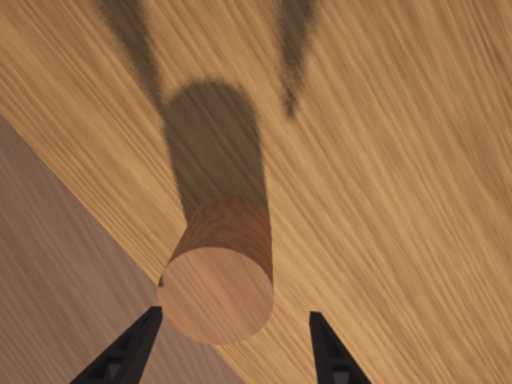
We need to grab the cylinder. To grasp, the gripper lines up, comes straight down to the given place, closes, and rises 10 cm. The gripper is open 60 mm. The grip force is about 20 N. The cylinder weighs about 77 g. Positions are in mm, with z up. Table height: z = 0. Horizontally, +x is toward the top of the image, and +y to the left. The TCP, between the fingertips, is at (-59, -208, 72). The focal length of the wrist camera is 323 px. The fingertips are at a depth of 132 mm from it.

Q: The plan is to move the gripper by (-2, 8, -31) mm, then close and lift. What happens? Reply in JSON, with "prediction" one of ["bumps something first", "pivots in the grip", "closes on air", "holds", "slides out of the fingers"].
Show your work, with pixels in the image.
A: Open fingertips: (166, 272) and (285, 276)
Their height above the table: 40 mm
Way in: clear.
The fingers overlap it by 23 mm from their tips.
Width at the pads: 50 mm
Once gripped, the pads press on it head-on.
Weight: about 77 g
Center of mass: (224, 260), 3 mm horizontally from the middle of where it's gripped
The pads can hold that.
Answer: {"prediction": "holds"}

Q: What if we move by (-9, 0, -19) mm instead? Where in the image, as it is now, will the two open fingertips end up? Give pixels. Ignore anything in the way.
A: (176, 301) and (303, 305)

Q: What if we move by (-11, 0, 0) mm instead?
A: (165, 333) and (307, 338)

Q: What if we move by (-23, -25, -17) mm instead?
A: (228, 327) and (354, 332)
